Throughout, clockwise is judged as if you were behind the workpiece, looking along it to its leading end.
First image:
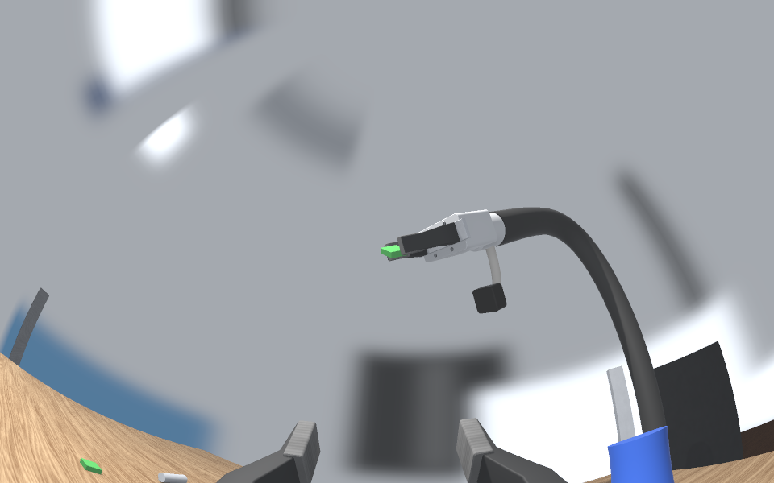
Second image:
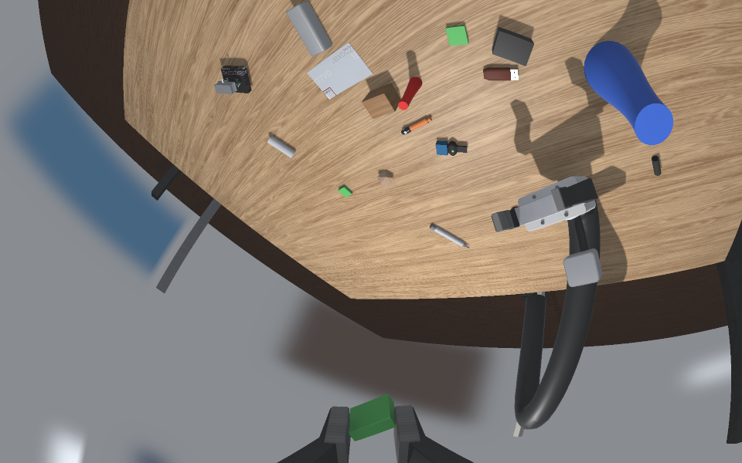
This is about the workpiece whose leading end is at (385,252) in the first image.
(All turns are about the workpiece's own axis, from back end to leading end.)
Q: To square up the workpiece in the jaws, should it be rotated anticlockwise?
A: No
